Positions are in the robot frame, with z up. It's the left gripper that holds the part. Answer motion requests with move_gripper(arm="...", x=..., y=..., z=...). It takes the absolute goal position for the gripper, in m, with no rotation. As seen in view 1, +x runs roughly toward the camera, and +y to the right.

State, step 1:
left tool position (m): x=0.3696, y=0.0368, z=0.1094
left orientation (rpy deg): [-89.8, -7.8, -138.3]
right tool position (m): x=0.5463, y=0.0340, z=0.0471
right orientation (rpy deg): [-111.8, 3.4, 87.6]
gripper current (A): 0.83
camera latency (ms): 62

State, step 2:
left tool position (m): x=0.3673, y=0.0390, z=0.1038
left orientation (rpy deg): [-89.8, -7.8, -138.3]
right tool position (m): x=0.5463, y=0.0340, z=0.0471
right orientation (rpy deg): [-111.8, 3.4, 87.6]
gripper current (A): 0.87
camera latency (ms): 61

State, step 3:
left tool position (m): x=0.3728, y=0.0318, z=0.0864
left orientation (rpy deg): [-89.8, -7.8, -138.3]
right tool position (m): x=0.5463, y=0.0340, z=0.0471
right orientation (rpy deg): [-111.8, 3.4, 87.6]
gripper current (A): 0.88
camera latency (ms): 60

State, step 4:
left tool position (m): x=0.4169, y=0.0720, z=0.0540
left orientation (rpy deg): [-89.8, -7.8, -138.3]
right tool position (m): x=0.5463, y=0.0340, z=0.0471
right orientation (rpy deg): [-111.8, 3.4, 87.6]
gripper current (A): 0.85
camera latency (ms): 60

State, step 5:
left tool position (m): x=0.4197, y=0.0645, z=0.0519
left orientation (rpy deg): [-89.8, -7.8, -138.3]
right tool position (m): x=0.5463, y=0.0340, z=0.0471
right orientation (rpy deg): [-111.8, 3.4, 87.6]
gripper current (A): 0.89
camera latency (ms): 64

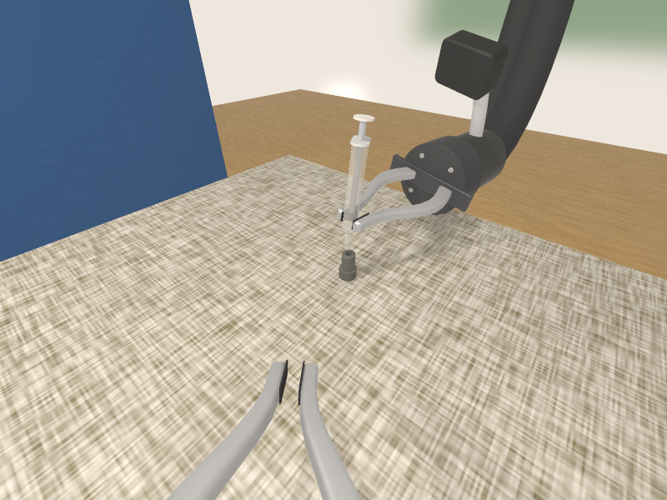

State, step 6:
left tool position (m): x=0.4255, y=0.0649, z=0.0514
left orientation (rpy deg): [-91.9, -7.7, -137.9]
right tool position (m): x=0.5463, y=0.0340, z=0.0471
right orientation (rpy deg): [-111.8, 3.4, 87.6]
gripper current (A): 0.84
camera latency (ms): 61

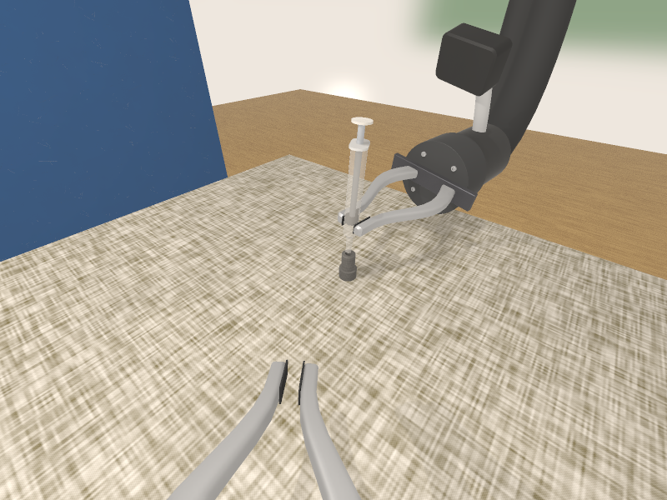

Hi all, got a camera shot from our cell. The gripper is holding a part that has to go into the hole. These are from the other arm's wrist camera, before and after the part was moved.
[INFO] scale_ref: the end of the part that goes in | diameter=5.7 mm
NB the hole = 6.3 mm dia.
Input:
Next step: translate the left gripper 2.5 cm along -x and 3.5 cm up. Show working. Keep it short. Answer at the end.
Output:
Now at x=0.4255, y=0.0649, z=0.0514
Move by x=-0.0250, y=0.0000, z=0.0350
x: 0.4255 - 0.0250 = 0.4005
y: 0.0649 + 0.0000 = 0.0649
z: 0.0514 + 0.0350 = 0.0864
So: move_gripper(arm="left", x=0.4005, y=0.0649, z=0.0864)

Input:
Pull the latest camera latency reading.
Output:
61 ms
